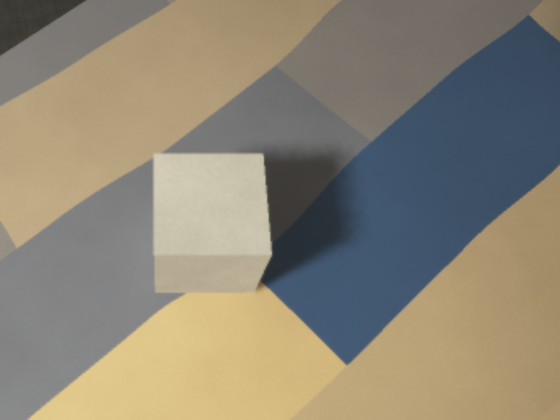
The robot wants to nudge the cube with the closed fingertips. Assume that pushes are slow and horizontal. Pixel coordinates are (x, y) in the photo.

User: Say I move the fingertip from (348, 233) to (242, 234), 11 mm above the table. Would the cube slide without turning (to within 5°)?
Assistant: Yes.
